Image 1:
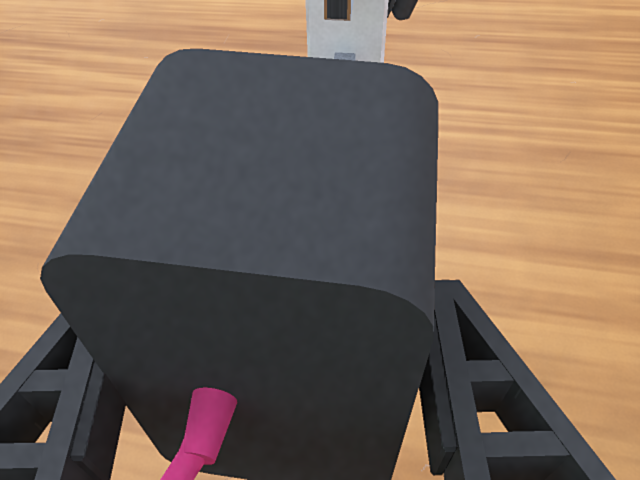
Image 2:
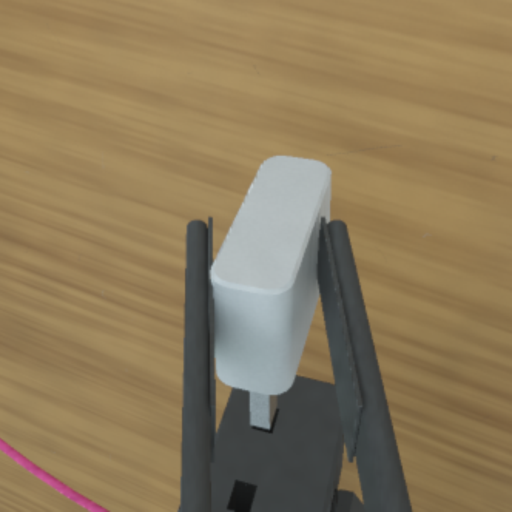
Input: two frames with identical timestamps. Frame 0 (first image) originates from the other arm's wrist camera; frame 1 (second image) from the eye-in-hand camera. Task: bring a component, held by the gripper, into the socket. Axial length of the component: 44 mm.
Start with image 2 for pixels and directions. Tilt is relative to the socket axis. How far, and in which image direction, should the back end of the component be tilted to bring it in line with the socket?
2° to the right
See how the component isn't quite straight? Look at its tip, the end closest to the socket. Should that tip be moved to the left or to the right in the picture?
Left
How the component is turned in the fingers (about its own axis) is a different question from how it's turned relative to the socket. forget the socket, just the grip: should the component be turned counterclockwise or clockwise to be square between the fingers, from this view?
counterclockwise
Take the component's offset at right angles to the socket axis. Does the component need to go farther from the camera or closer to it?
Farther from the camera, by 1.4 mm.
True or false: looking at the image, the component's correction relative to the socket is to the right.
False
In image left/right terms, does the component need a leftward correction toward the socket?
Yes
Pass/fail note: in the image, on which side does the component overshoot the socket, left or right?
Right
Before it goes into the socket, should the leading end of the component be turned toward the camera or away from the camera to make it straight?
away
